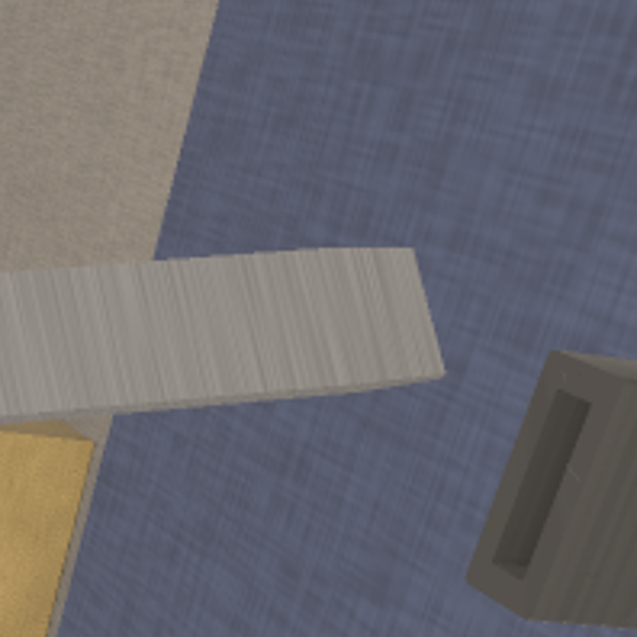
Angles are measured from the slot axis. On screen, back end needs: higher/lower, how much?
Higher, 11°

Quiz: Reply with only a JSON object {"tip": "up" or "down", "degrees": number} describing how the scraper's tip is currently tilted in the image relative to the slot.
{"tip": "up", "degrees": 11}

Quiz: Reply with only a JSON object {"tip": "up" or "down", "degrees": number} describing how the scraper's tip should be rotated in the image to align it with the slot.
{"tip": "down", "degrees": 11}

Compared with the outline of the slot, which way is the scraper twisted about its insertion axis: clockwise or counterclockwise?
It's twisted counterclockwise.

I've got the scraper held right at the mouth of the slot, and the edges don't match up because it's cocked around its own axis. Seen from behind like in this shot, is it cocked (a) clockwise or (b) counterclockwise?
b

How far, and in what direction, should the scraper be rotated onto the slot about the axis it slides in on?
43 degrees clockwise

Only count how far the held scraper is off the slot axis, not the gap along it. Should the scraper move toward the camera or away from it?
toward

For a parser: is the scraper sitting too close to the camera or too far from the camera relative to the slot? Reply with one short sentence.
It is too far from the camera.

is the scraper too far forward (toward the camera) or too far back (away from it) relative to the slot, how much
too far back, 5.5 mm

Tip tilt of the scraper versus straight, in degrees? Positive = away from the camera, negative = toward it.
-2°

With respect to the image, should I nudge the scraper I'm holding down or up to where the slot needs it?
down
